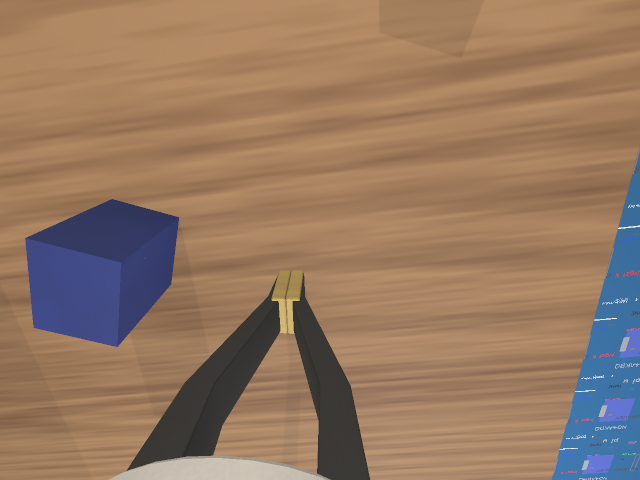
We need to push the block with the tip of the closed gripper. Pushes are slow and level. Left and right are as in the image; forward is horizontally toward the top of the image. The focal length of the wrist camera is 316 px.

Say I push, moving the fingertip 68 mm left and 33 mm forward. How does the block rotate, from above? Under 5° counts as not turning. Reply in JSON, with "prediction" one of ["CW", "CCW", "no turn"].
{"prediction": "CCW"}
